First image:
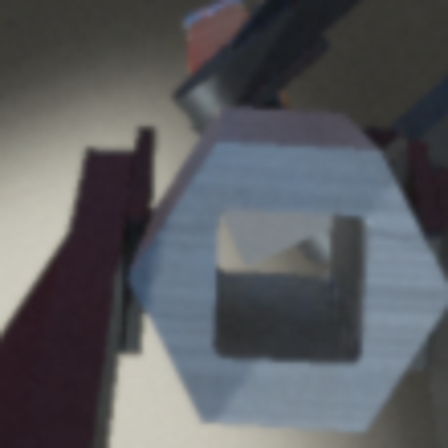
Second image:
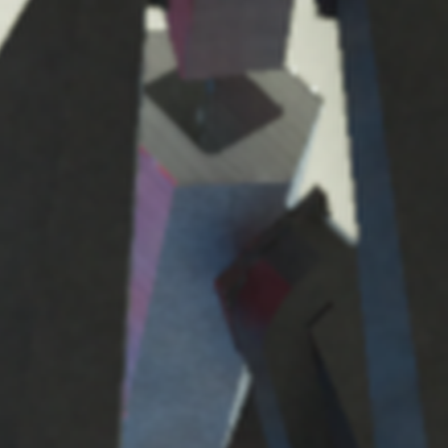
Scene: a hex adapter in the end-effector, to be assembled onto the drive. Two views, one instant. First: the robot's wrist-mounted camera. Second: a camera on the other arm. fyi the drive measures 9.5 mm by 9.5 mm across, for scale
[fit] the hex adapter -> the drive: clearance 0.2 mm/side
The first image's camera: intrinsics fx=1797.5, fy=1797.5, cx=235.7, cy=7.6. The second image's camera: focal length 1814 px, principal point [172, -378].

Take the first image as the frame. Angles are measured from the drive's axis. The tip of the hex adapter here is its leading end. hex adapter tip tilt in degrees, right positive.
2

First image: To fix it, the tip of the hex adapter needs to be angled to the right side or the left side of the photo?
It needs to be angled to the left side.

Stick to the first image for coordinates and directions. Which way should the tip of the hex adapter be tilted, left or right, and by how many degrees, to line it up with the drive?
Left, 2 degrees

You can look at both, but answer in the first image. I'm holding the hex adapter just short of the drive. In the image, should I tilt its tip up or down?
Up

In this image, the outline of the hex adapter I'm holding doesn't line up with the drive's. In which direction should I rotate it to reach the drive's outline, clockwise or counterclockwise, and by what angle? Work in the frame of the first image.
Counterclockwise, 28°.

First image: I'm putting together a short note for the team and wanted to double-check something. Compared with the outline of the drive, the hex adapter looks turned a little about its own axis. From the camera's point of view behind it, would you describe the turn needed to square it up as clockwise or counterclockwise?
Counterclockwise

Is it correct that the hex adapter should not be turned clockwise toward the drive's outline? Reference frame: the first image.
Yes
